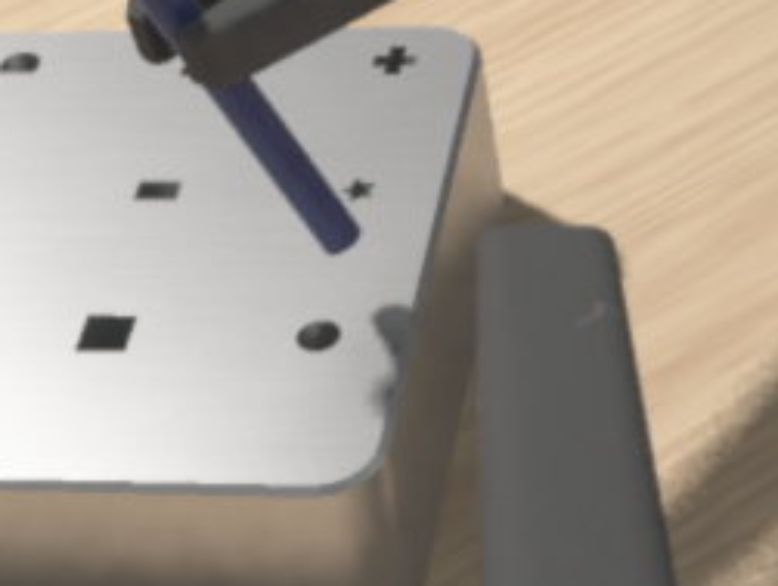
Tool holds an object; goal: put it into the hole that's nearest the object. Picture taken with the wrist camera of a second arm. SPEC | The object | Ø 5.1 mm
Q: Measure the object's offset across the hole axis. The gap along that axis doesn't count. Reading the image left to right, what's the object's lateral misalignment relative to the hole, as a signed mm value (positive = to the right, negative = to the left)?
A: +5.2 mm
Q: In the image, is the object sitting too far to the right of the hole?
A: Yes
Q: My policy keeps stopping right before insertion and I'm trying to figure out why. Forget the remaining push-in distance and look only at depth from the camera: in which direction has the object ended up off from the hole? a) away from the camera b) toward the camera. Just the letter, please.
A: a
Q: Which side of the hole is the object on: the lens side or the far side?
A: the far side
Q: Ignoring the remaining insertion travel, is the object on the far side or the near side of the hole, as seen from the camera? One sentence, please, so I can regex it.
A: It is on the far side.
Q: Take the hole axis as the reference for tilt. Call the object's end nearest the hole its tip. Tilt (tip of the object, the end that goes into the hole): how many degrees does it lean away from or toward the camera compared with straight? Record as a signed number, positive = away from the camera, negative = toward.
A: -6°
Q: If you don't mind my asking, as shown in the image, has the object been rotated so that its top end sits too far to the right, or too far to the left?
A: Its top end sits 20° too far to the left.
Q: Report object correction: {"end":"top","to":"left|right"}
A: {"end":"top","to":"right"}
